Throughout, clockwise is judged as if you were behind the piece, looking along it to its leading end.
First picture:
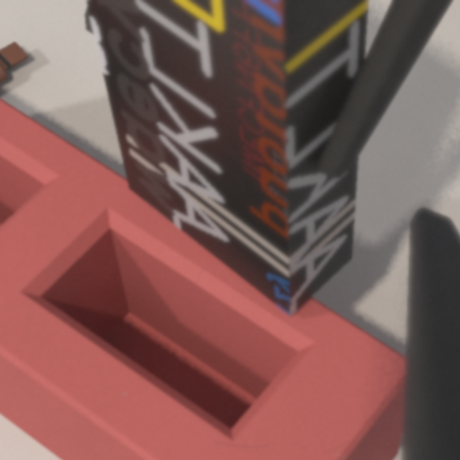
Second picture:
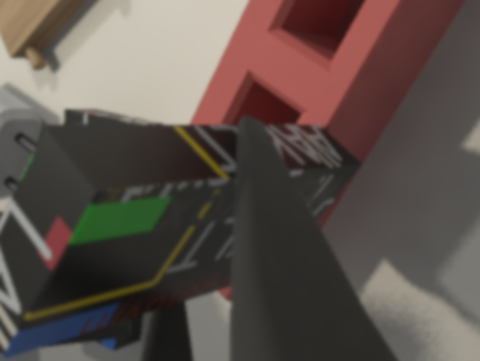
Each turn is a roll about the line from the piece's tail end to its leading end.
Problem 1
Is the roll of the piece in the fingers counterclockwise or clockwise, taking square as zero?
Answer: Clockwise
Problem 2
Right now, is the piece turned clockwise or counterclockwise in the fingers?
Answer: Clockwise
